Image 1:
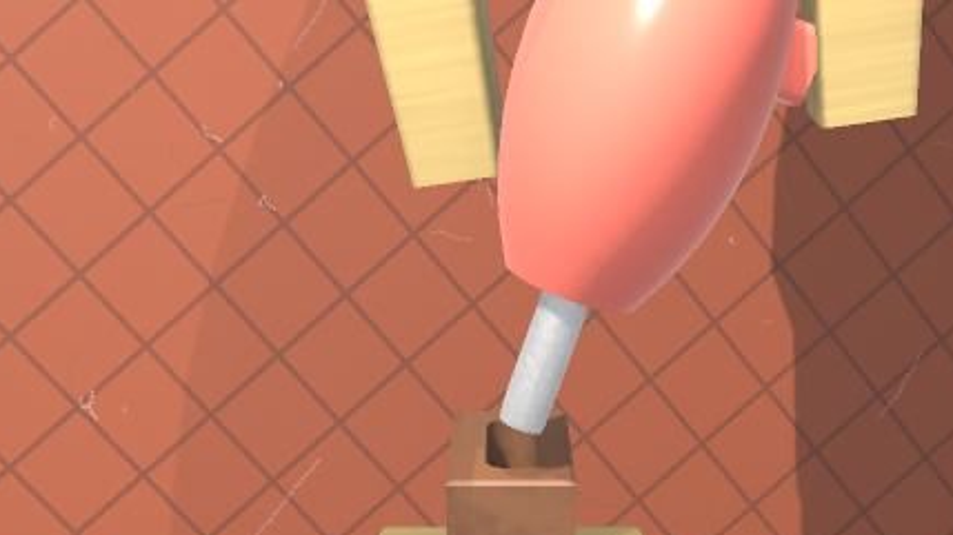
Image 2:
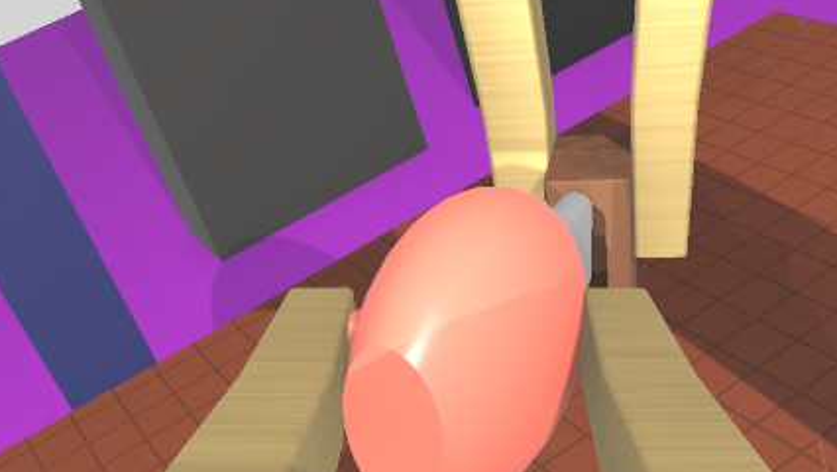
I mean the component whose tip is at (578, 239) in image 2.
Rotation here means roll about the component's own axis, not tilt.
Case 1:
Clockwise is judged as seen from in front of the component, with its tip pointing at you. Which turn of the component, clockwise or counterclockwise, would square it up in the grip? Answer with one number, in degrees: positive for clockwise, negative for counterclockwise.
-3
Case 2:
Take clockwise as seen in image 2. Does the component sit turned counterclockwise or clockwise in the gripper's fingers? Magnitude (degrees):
counterclockwise, 3°
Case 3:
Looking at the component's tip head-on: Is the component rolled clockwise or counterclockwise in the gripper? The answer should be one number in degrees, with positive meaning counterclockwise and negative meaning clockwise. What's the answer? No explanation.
-3
